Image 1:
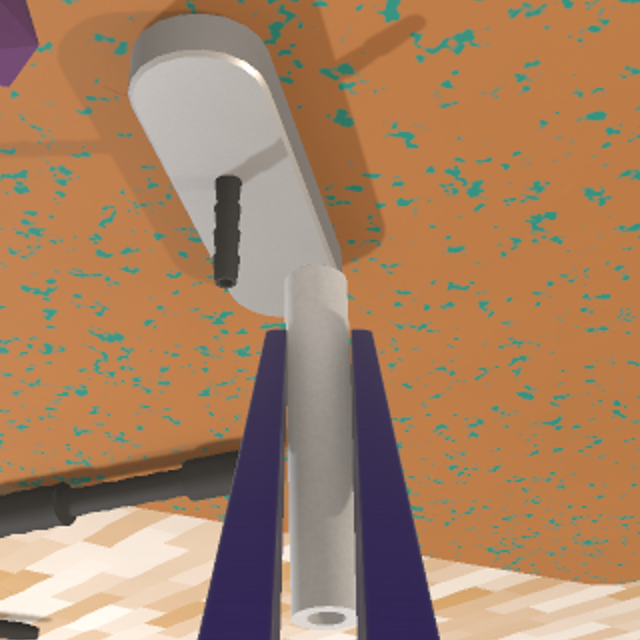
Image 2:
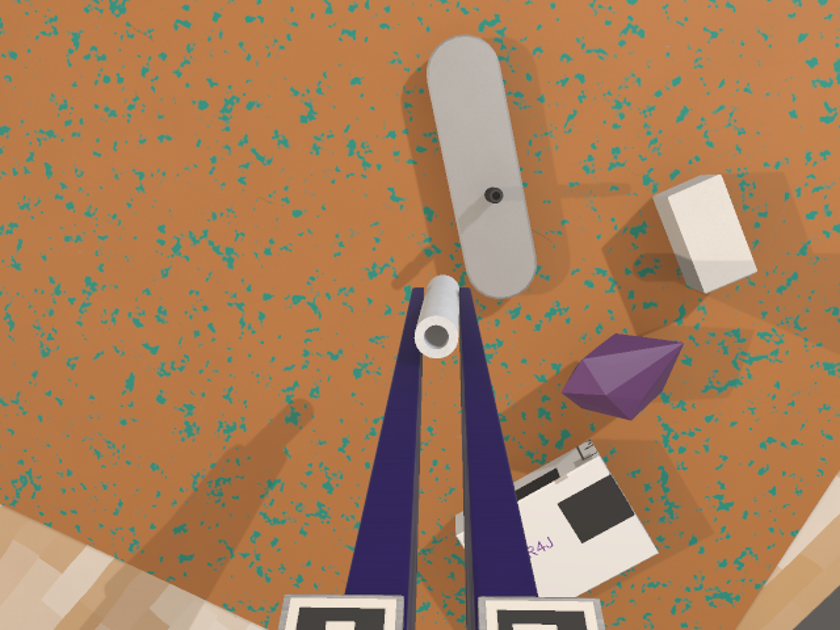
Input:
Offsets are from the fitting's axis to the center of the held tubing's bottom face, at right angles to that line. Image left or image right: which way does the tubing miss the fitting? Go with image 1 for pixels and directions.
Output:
Image right
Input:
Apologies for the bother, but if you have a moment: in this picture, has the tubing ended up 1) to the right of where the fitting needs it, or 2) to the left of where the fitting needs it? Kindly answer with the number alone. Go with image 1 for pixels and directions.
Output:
1
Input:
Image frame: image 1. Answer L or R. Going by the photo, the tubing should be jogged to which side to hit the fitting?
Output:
L
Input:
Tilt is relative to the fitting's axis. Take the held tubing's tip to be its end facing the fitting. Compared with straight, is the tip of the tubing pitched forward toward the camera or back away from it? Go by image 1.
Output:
The tip is pitched back away from the camera.
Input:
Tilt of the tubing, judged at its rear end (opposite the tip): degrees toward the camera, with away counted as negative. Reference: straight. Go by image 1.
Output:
2°
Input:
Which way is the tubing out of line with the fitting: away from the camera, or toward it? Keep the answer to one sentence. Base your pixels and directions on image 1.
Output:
It is out of line toward the camera.
